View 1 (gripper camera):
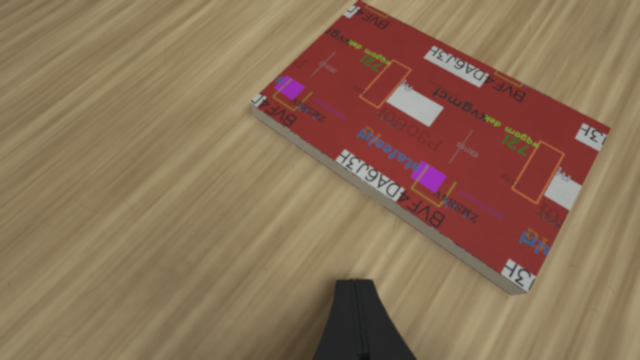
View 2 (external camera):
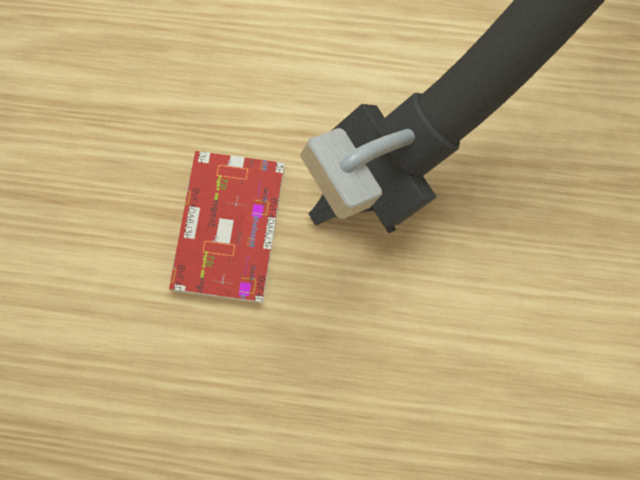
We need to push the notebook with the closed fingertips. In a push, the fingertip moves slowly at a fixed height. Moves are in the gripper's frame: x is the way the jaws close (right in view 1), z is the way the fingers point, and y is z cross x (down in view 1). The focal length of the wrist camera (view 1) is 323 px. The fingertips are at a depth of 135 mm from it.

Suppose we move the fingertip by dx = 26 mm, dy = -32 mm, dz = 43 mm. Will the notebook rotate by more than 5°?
No.
